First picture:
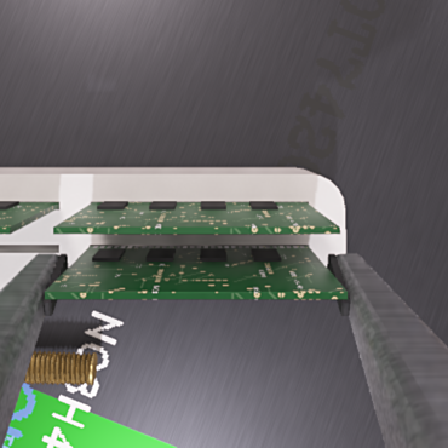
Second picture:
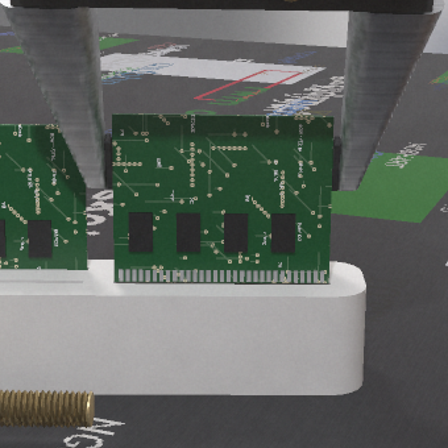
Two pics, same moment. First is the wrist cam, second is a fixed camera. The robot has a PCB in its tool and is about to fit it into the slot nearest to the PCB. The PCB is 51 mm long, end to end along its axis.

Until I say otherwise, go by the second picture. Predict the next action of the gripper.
It's lined up and straight, so guide it straight in.
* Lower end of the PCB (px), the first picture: (199, 248)
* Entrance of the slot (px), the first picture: (199, 248)
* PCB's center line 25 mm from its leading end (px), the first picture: (197, 267)
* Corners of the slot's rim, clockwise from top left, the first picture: (90, 244), (308, 244), (308, 252), (90, 252)
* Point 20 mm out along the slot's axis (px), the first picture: (198, 263)
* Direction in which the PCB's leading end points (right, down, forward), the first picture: [0.00, 0.09, 1.00]
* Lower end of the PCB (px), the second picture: (221, 282)
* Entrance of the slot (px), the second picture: (222, 282)
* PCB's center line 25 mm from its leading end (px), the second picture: (222, 201)
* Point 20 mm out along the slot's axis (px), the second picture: (222, 218)
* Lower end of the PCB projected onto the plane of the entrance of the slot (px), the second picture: (221, 282)
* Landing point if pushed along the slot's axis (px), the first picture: (199, 248)
